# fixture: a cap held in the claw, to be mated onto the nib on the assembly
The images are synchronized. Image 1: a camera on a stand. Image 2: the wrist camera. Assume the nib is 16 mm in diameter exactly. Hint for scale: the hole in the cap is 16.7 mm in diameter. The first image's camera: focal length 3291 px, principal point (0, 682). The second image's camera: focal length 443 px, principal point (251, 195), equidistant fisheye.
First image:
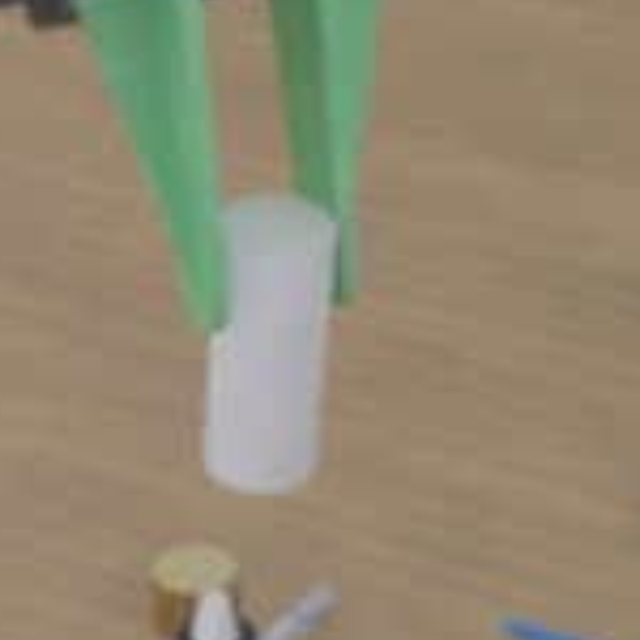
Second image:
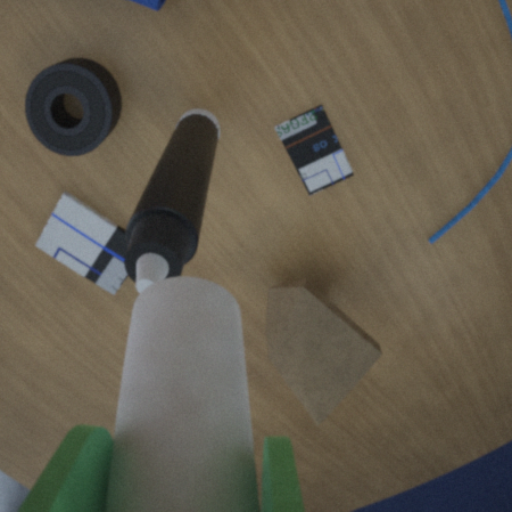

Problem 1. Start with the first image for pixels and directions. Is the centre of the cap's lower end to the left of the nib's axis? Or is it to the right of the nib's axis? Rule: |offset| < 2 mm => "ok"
Right
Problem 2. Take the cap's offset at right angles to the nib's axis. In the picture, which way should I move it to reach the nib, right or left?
left
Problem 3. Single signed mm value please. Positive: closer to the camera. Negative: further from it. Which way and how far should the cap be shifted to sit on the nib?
12.4
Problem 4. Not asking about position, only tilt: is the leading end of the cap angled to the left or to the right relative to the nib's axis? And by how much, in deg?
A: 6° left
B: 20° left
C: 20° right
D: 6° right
A
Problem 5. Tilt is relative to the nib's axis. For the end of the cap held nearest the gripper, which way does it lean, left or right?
right
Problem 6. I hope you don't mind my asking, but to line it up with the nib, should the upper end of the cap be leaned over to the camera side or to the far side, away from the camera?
Far side
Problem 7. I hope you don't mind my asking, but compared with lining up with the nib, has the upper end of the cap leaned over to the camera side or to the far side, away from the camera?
Camera side
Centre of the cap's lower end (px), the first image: (259, 462)
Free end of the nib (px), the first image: (214, 597)
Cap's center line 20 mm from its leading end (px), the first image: (267, 365)
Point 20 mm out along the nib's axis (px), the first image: (209, 501)
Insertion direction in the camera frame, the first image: [0.08, 0.81, 0.58]
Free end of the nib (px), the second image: (146, 287)
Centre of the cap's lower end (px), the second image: (186, 316)
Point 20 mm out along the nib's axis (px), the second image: (127, 349)
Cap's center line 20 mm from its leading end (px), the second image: (183, 411)
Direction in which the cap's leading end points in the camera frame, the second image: [-0.08, -0.50, 0.86]
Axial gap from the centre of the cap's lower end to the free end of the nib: 19.6 mm
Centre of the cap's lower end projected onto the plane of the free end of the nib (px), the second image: (197, 256)
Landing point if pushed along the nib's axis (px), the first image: (262, 556)
